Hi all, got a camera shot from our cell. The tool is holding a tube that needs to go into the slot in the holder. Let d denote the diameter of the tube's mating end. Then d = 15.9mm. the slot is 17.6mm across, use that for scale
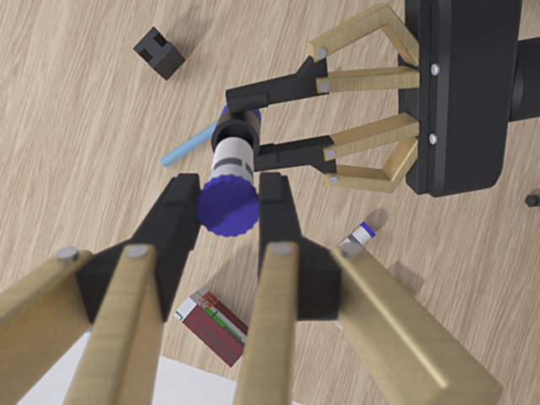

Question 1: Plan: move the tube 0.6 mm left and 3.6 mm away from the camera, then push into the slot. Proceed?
No. Swing the tube's rear end 2.2° left, pivoting on its tip. Then make that move, and guide it straight in.
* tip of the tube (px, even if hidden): (234, 154)
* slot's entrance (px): (235, 143)
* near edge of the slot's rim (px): (239, 126)
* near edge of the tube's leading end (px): (237, 139)
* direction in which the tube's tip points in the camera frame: [-0.04, -0.45, 0.89]
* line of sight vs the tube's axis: 20.3°
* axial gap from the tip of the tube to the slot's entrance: 24.6 mm
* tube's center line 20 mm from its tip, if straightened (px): (230, 173)
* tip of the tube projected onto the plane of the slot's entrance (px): (238, 136)
